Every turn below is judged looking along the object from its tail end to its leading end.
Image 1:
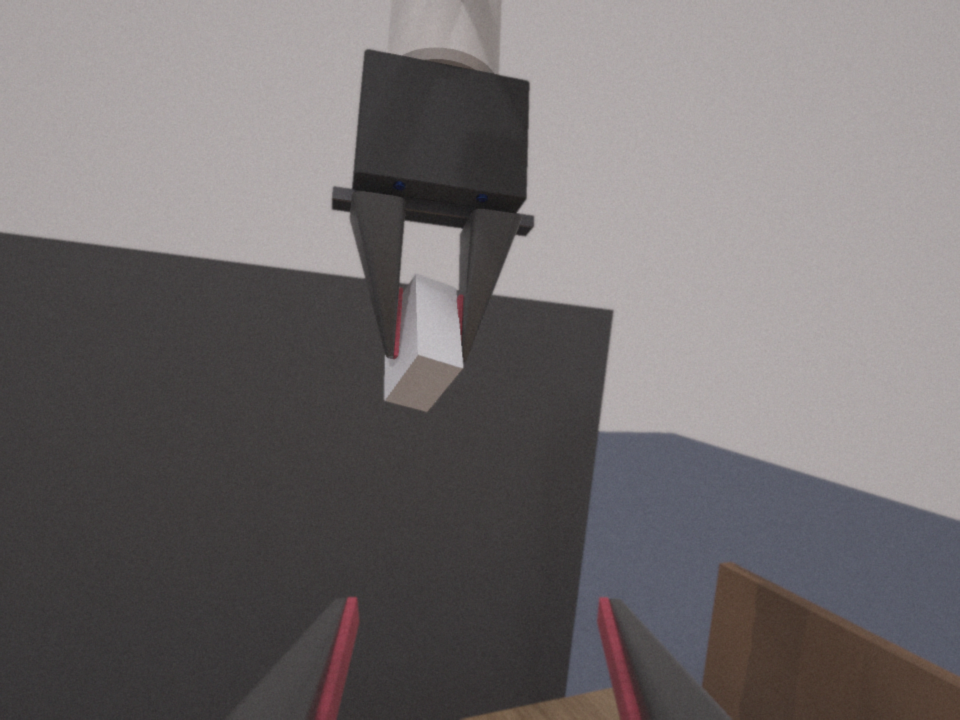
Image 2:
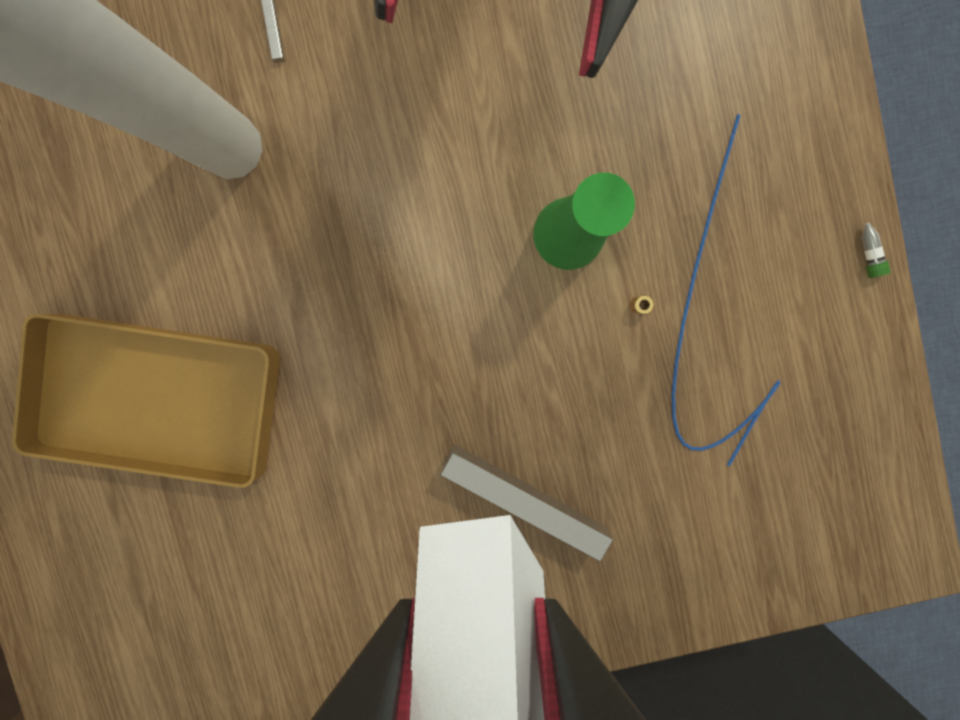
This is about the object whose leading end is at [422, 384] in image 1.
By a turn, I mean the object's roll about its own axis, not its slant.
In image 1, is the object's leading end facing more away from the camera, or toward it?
toward
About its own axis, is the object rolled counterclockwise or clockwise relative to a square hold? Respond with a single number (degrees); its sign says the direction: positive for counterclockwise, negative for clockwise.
16.8
